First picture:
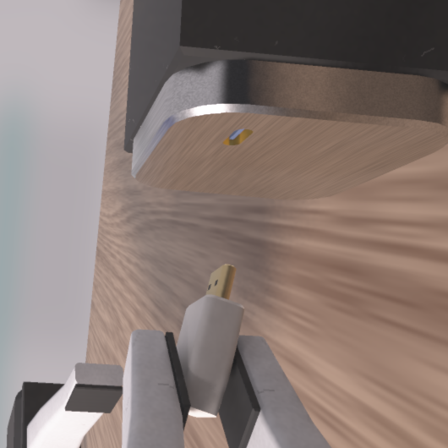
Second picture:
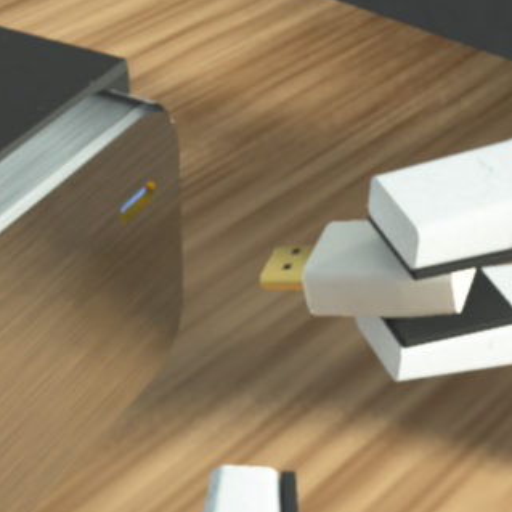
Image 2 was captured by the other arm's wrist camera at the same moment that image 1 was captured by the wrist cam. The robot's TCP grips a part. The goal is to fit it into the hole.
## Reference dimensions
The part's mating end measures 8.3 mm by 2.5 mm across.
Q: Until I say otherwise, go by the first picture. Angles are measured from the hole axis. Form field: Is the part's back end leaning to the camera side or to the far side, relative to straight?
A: The back end leans 13° to the camera side.
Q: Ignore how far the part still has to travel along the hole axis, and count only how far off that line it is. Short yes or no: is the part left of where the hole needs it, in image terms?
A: Yes
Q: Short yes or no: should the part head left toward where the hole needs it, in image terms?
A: No
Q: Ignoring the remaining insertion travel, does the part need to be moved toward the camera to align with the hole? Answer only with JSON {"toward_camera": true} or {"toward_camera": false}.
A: {"toward_camera": true}
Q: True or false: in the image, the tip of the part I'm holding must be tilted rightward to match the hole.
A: False
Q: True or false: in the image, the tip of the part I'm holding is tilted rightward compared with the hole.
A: True
